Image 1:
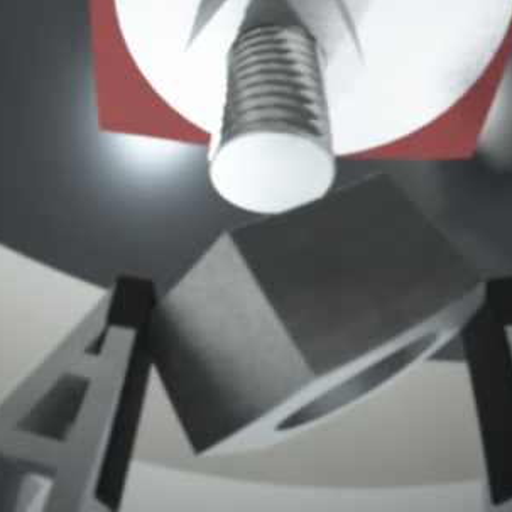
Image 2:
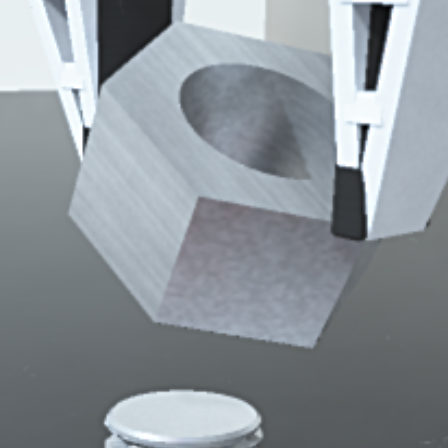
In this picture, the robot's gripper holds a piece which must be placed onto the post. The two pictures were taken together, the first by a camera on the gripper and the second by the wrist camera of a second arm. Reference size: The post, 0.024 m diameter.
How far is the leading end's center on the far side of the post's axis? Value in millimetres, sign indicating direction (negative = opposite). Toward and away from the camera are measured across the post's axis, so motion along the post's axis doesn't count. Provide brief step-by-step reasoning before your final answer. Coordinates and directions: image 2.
Image 2: leading end at (221, 243), post at (184, 412)
Image 1: leading end at (285, 275), post at (272, 175)
Let g be the gap along the axis, d the offset away from image 2's camera, and s the offset to the right in image 2
s ≈ 4.8 mm
In image 2 it looks 23.9 mm out along the axis: 0.95 g + 0.32 d = 23.9
In image 1 it looks 15.2 mm out along the axis: 0.73 g - 0.48 d - 0.49 s = 15.2
Solving: g = 24.8 mm, d = 1.1 mm
So: +1.1

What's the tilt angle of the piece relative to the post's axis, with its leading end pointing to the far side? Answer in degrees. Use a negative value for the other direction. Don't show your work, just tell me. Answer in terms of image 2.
+26

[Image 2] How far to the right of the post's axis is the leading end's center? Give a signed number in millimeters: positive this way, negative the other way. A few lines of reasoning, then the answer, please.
Leading end at (221, 243), post at (184, 412)
Gap along the axis ≈ 24.9 mm
Pushed straight on, it lands at (216, 411)
Its miss has a component of 32.0 px right
Scale that way ≈ 6.67 px/mm
Offset = 32.0 / 6.67 = 4.8 mm
So: +4.8
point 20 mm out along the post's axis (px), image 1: (268, 263)
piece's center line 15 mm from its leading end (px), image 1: (339, 355)
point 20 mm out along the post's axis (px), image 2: (186, 279)
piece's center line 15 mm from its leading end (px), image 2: (255, 154)
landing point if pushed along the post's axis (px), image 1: (287, 160)

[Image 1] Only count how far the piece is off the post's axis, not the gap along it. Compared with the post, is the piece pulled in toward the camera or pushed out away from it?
Pulled in

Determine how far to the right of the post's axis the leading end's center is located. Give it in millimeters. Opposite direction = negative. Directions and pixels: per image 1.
+2.7

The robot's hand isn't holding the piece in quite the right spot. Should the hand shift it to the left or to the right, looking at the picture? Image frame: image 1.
It should shift it to the left.
